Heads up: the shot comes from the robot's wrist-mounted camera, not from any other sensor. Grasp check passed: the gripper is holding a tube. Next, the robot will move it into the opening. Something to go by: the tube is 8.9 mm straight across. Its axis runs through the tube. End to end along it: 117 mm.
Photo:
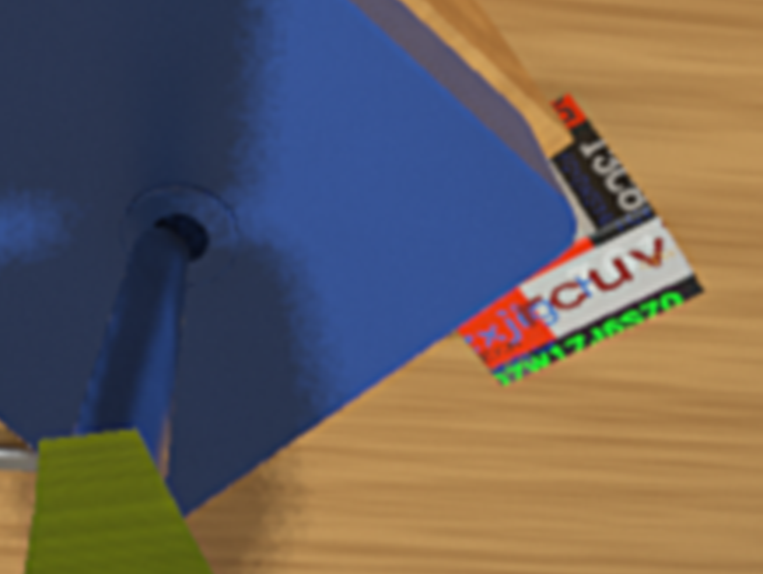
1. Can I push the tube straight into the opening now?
No. Swing the tube's tail end 20° away from the viewer, pivoting on its tip. Move the tube 2.7 mm to the right and 0.5 mm toward the viewer. Then guide it straight in.
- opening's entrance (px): (179, 238)
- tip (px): (160, 257)
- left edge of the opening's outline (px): (149, 235)
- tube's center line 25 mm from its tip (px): (149, 308)
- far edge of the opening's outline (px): (177, 263)
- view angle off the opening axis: 34°
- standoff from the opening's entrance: 4.6 mm
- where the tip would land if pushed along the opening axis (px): (161, 239)
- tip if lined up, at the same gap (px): (178, 256)
